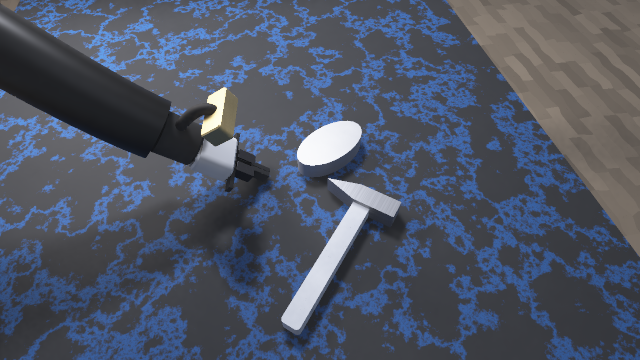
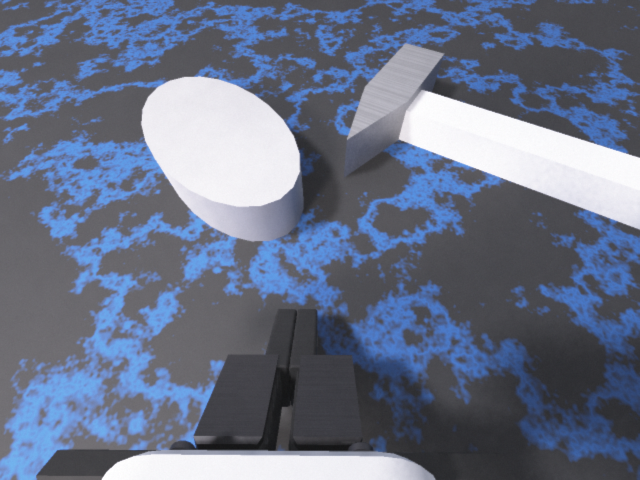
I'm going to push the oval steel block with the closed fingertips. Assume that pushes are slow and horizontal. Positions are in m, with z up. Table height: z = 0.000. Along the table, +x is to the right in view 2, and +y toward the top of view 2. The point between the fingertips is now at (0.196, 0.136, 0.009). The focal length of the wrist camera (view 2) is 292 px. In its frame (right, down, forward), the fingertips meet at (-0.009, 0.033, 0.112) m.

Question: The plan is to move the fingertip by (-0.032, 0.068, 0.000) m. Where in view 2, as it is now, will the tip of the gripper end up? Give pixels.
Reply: (240, 191)

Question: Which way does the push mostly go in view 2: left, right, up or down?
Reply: up

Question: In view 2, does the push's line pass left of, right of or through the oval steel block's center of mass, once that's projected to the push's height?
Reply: Through it

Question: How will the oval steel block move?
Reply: It slides along with almost no turn.
